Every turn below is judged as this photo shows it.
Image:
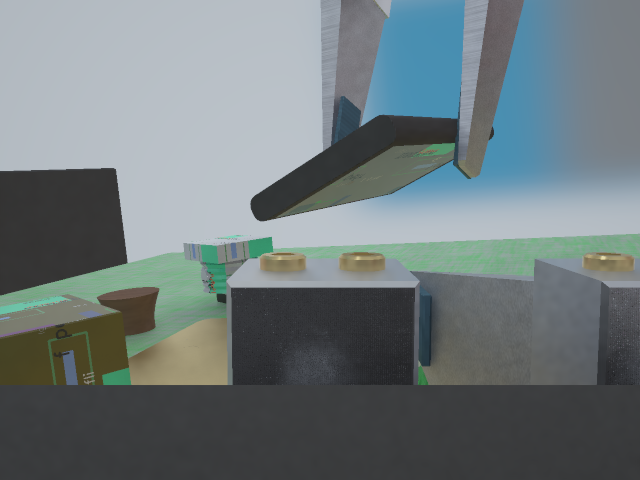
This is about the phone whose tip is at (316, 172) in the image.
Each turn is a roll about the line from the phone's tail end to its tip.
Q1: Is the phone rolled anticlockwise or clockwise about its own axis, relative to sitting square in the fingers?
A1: Anticlockwise
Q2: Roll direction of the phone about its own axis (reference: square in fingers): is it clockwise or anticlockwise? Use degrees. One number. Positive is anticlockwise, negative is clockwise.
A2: 23
